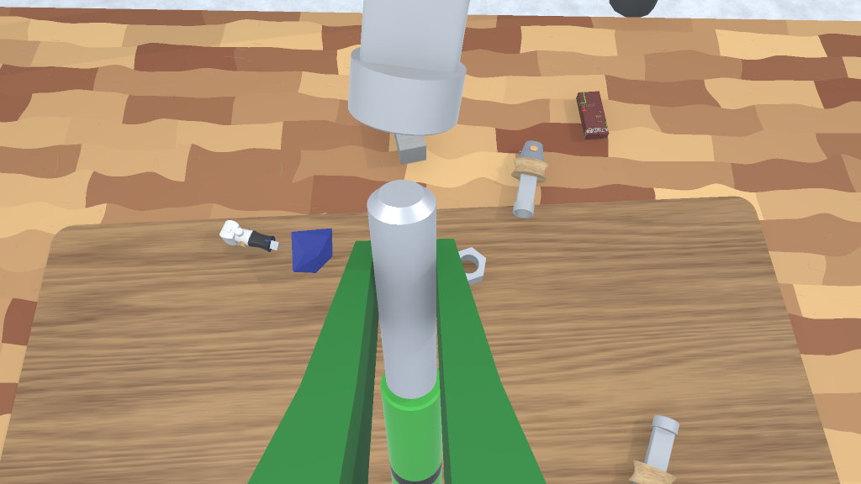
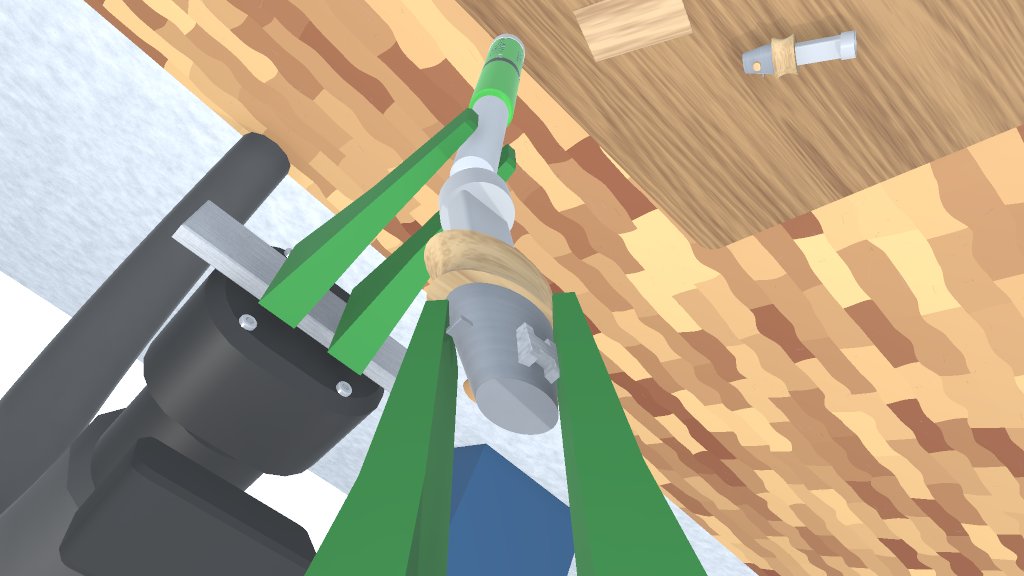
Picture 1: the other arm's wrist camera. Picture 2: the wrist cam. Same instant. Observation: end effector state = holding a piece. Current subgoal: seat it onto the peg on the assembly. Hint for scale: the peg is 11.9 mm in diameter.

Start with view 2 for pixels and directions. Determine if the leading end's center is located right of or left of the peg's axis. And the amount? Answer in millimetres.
2 mm right
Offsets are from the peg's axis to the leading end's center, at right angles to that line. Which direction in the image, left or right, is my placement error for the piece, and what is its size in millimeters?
Right, 2 mm
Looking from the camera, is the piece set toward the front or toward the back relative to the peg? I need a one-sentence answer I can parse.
It is set toward the front.
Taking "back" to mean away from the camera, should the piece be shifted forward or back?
back
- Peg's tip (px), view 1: (401, 193)
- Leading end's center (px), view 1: (403, 114)
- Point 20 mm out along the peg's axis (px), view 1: (394, 81)
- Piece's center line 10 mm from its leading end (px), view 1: (410, 48)
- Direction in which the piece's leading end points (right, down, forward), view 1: [-0.14, 0.82, 0.55]
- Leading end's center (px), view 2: (474, 200)
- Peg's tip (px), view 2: (471, 181)
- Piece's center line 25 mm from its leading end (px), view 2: (485, 253)
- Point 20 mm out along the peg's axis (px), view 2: (461, 216)
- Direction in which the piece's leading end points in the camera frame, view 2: [-0.14, -0.56, 0.82]
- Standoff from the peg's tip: 14 mm
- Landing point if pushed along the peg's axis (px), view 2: (480, 177)
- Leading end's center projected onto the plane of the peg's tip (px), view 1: (406, 185)
